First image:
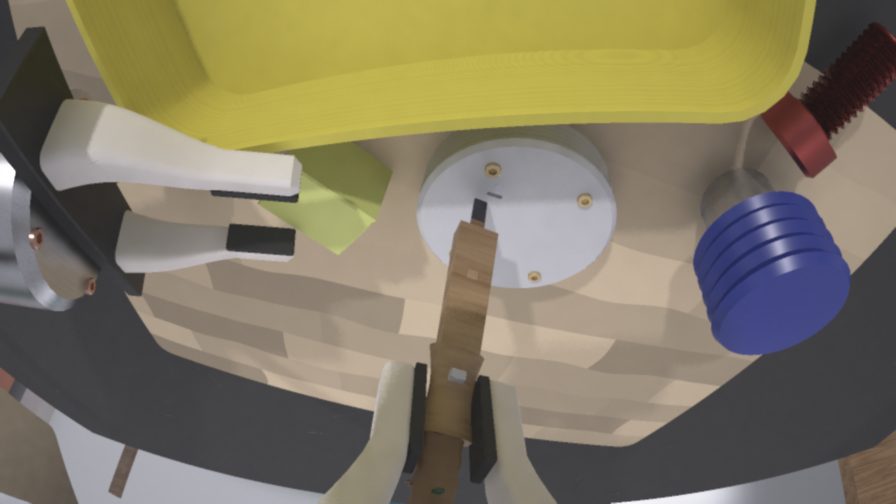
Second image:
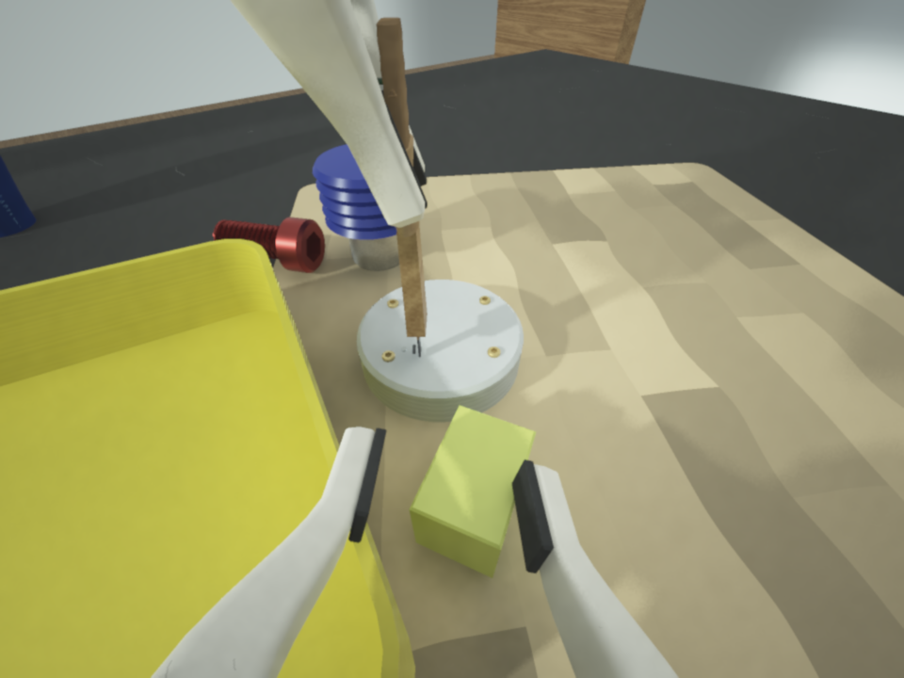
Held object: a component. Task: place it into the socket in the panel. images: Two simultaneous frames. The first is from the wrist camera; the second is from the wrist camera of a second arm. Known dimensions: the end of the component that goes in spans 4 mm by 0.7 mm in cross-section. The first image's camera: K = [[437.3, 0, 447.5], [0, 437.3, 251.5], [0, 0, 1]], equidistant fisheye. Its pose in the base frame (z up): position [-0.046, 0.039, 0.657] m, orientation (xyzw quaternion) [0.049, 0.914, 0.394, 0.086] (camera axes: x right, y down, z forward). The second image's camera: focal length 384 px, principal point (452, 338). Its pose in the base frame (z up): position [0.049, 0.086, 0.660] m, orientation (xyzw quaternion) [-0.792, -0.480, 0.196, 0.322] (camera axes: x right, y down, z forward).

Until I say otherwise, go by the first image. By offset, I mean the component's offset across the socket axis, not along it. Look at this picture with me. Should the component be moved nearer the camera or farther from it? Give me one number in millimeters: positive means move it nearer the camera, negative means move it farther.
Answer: +1.2 mm

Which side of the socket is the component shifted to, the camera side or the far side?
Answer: The far side, 1.2 mm.

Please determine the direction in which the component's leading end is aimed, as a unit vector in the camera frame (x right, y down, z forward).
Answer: [0.15, -0.72, 0.68]

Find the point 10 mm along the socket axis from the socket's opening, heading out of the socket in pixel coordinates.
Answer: (492, 219)

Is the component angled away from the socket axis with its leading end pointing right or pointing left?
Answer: right

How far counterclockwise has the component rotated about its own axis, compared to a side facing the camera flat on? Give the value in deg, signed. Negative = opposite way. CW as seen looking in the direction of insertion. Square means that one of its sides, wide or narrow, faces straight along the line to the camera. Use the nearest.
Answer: -15

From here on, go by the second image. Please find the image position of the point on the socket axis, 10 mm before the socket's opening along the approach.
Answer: (411, 327)

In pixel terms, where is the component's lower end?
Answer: (420, 353)

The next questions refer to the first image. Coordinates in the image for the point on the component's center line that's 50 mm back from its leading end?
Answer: (455, 361)

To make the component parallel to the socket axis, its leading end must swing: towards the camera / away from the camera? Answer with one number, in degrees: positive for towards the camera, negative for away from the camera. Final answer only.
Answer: +1

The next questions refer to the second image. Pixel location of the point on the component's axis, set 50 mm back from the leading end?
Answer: (407, 215)

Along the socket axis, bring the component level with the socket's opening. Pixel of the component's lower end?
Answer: (420, 355)

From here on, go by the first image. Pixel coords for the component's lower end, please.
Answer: (480, 200)

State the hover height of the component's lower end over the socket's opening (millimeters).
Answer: 1.4 mm

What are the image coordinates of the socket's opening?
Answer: (494, 195)

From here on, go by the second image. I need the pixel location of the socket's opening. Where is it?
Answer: (414, 349)

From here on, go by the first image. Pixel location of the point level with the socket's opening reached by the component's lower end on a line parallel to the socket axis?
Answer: (481, 197)

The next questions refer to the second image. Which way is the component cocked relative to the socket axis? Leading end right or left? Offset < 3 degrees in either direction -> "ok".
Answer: ok
